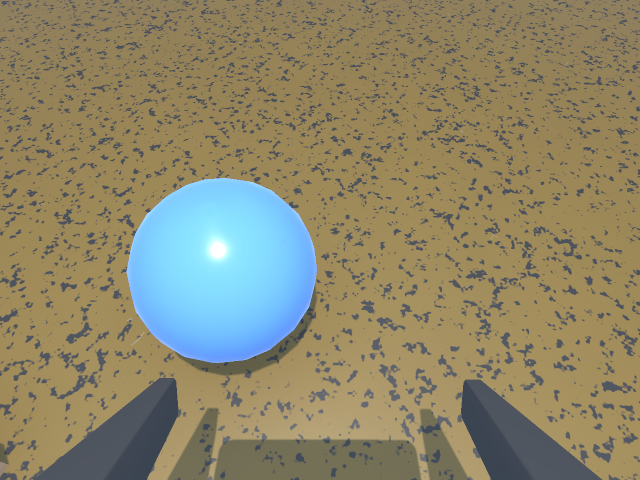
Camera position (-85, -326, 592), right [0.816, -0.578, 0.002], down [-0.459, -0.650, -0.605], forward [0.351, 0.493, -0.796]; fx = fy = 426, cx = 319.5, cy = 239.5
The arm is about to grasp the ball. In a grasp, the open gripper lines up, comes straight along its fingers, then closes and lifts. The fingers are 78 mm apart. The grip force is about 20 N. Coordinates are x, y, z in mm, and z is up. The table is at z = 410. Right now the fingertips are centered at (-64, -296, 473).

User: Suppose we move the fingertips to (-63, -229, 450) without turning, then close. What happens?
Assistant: It's held firmly, and lifts cleanly.
